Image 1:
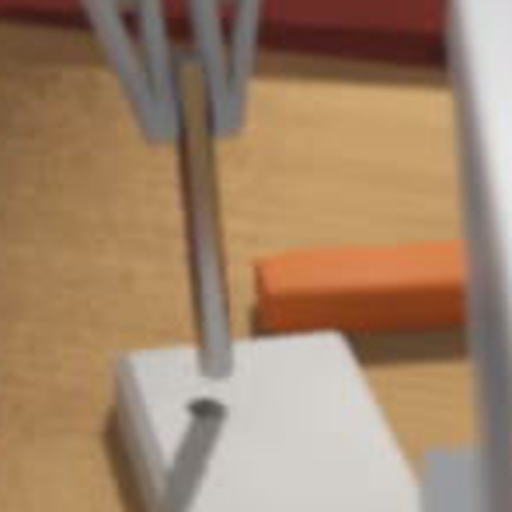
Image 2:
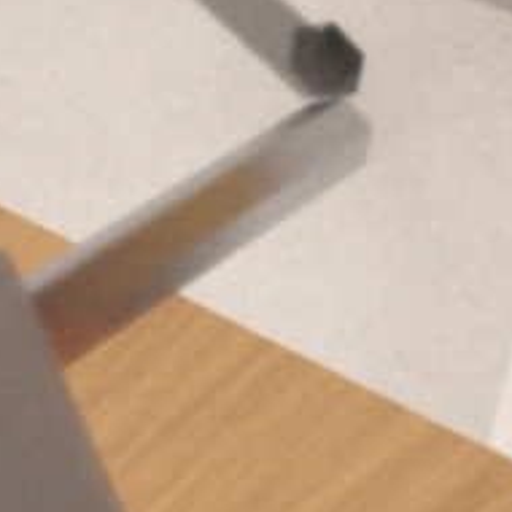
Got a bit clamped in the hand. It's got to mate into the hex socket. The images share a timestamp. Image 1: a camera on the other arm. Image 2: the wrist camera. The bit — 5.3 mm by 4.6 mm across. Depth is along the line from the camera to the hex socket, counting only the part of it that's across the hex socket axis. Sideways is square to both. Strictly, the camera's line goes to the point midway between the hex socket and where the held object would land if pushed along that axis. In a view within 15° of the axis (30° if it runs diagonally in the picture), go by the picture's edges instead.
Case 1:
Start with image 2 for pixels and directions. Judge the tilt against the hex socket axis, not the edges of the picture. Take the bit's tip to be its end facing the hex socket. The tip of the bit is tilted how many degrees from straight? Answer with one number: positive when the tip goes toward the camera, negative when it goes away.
-4°
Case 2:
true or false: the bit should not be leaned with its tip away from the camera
true
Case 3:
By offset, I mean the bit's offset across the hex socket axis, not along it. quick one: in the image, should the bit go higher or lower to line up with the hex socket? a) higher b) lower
a
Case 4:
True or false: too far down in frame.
True
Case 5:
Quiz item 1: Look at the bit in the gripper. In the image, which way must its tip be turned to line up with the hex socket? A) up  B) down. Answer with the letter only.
A
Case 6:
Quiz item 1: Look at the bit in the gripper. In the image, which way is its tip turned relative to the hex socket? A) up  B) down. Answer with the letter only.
B
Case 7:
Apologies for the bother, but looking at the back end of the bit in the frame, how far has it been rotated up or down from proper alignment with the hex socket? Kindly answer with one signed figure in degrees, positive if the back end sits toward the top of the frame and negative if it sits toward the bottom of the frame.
+3°
